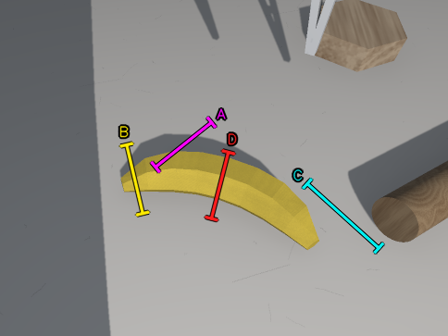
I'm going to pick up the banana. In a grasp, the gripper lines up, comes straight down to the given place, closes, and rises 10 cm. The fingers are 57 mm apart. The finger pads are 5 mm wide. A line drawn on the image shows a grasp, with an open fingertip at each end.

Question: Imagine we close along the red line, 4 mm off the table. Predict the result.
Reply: It's held firmly, and lifts cleanly.
